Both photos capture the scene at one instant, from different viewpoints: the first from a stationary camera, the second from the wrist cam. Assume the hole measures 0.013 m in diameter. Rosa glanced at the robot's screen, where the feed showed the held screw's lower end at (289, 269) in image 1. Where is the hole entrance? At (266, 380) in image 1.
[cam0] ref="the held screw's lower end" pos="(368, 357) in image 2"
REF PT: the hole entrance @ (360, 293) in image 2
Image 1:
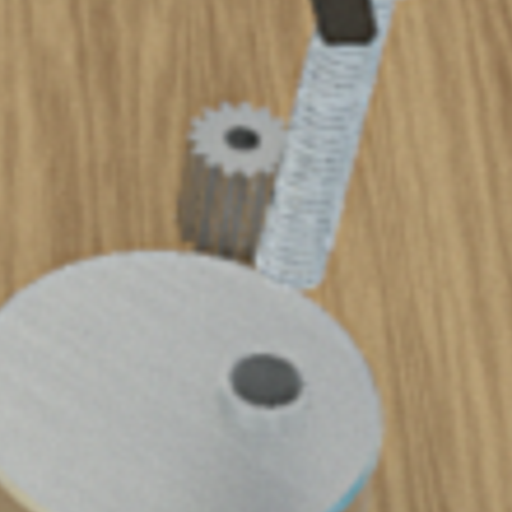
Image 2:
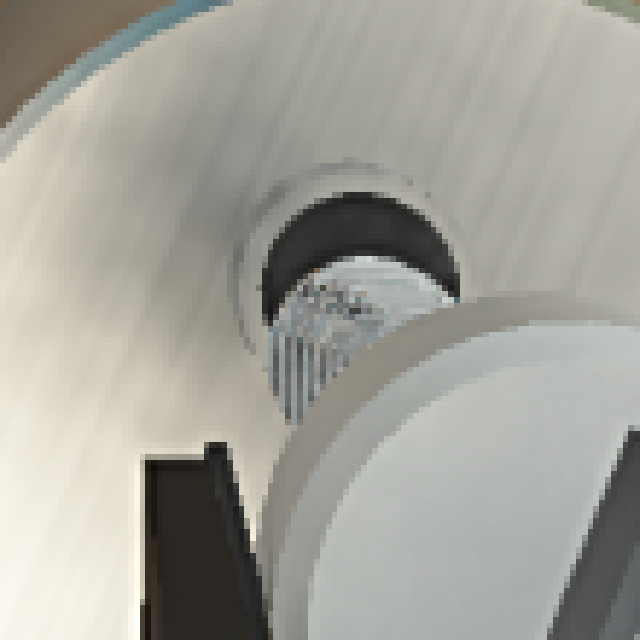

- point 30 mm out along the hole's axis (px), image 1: (288, 253)
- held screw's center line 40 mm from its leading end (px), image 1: (336, 84)
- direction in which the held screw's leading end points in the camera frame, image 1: [-0.20, 0.82, 0.54]
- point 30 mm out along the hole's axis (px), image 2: (449, 383)
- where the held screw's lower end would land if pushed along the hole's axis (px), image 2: (307, 289)
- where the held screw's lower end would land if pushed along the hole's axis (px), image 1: (271, 367)
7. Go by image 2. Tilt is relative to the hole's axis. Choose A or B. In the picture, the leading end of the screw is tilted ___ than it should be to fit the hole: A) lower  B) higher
A
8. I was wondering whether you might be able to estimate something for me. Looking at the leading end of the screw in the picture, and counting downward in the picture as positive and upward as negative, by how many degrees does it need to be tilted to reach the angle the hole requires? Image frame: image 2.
-3°
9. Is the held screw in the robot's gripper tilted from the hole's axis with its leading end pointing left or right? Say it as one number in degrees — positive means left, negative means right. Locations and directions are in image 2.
-4
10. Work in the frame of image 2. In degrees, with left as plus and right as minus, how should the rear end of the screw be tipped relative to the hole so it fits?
-4°
